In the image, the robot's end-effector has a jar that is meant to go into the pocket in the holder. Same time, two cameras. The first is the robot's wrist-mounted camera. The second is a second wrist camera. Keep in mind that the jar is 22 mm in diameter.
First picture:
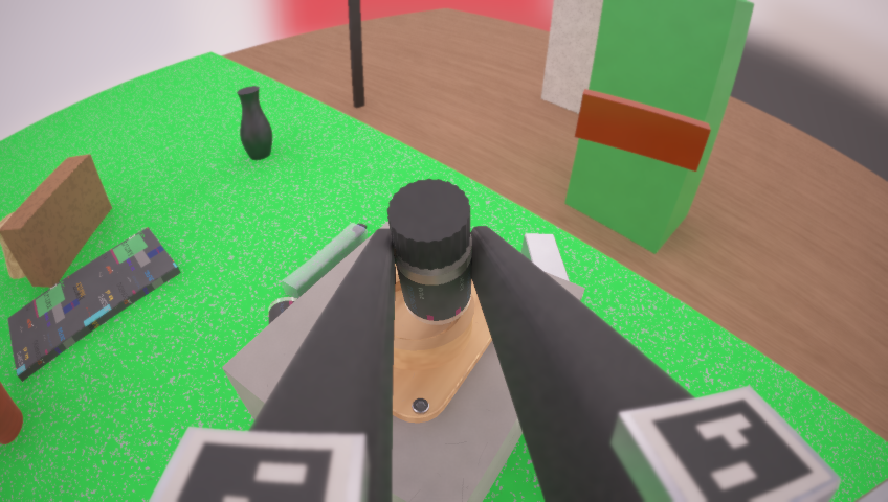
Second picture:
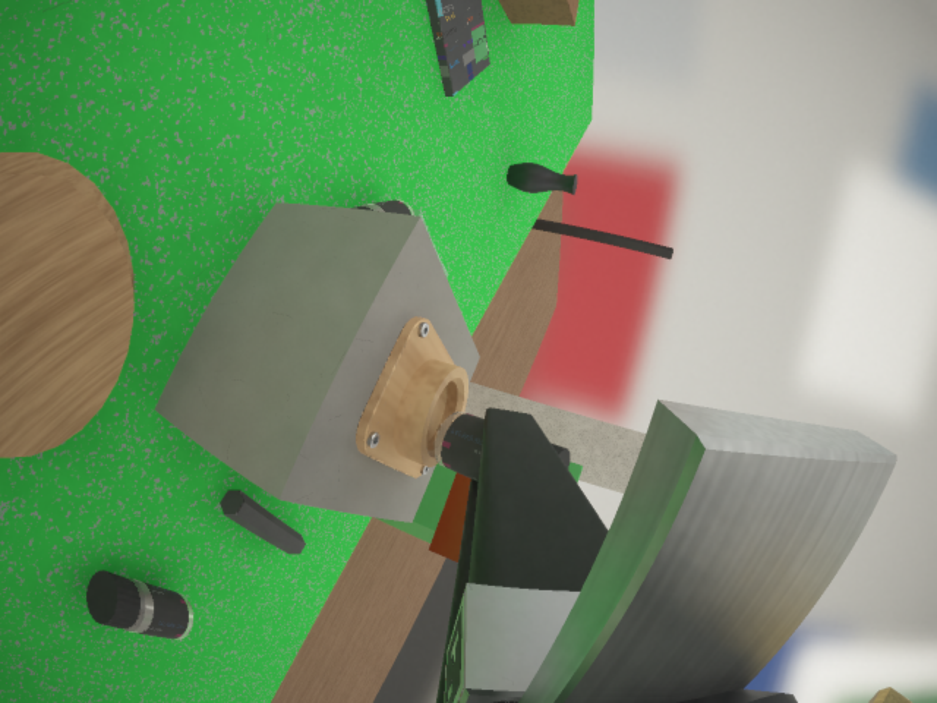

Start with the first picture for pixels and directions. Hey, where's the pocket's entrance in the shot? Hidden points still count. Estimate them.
(415, 303)

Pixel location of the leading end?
(437, 297)

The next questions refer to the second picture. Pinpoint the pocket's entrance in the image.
(446, 417)

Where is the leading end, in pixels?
(449, 437)

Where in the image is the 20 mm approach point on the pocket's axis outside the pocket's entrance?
(496, 434)

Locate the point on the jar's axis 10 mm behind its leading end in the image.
(470, 445)

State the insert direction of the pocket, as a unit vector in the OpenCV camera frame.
[-0.91, -0.26, 0.32]

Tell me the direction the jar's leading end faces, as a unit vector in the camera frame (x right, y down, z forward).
[-0.81, -0.20, 0.55]

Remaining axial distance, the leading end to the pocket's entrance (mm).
2.4 mm

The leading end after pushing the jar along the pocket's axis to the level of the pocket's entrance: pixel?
(443, 435)

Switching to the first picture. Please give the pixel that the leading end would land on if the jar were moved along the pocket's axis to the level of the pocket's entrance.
(437, 302)

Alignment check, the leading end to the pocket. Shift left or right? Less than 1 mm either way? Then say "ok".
left

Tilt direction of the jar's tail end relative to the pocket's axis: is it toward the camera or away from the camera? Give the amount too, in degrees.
toward, 14°

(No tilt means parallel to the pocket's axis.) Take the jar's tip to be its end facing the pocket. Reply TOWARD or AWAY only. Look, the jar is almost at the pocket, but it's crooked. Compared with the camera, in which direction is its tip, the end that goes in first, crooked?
AWAY

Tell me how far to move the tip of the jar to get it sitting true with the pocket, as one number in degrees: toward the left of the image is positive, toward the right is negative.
4°

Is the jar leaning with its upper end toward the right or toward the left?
Its upper end is leaning toward the left.
